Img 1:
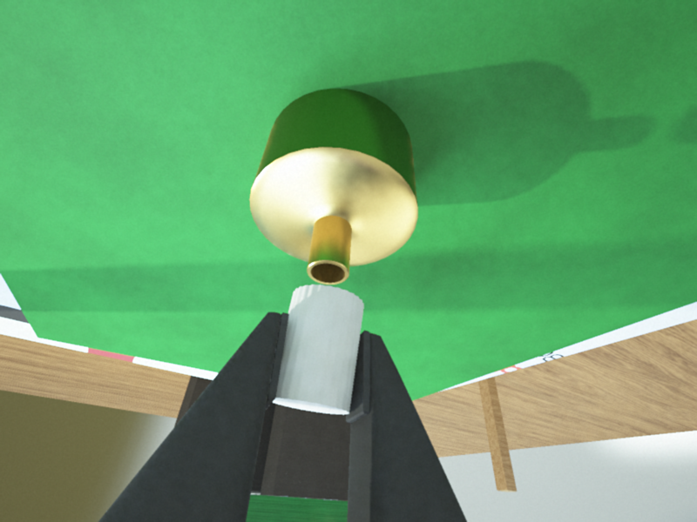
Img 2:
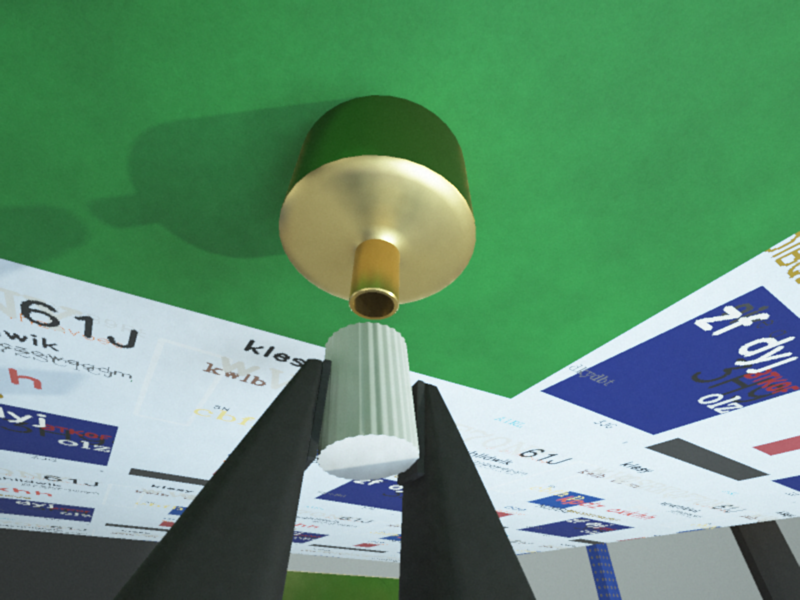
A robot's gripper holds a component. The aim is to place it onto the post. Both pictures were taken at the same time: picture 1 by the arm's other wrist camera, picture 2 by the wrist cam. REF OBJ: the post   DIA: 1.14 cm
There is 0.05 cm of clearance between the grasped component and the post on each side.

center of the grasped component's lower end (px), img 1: (328, 300)
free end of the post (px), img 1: (327, 273)
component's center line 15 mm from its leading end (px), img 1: (316, 362)
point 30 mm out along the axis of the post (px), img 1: (315, 387)
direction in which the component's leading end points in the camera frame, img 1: [0.14, -0.86, 0.48]
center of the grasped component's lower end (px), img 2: (366, 349)
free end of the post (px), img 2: (373, 305)
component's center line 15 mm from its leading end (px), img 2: (367, 411)
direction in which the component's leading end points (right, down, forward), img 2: [-0.09, -0.69, 0.72]
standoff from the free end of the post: 10 mm
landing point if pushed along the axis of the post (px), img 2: (369, 313)
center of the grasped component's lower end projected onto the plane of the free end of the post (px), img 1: (332, 267)
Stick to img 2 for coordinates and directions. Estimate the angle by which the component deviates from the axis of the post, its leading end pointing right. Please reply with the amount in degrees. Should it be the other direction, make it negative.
-5
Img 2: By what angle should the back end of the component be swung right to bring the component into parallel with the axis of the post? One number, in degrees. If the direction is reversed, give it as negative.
-5
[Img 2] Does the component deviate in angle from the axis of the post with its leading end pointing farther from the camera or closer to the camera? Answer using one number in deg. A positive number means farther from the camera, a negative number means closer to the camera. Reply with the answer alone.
7
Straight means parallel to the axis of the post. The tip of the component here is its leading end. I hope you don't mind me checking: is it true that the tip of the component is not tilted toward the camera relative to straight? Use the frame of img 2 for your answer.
Yes
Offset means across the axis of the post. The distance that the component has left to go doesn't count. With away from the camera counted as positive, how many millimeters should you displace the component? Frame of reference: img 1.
3 mm
